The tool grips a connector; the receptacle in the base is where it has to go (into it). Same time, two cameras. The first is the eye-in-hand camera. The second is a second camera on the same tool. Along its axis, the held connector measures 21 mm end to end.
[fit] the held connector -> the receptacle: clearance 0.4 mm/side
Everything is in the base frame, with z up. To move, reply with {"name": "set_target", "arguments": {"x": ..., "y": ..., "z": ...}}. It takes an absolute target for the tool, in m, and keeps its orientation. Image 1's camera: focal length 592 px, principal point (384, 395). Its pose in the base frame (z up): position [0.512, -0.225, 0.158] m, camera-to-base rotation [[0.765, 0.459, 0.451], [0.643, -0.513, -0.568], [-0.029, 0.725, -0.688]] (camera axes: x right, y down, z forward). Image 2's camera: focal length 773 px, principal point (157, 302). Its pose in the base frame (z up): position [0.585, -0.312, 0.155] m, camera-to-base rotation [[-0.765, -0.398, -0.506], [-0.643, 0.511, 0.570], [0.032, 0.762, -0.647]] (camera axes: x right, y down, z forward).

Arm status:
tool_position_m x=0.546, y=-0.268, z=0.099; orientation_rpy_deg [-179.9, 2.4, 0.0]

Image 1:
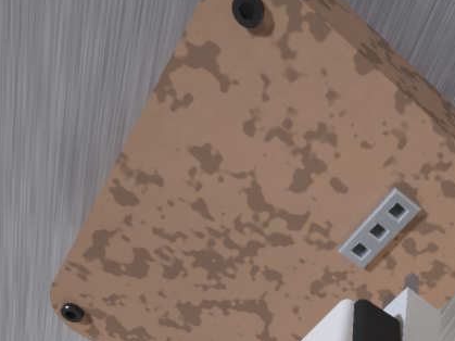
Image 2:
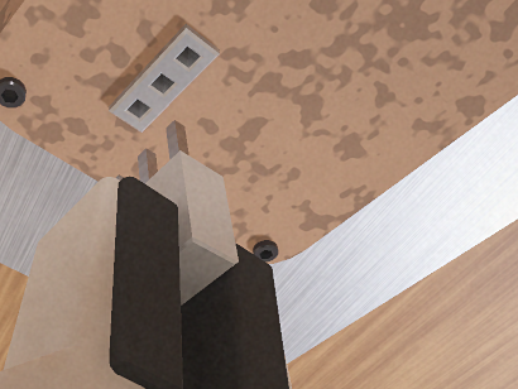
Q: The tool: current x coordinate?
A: 0.546
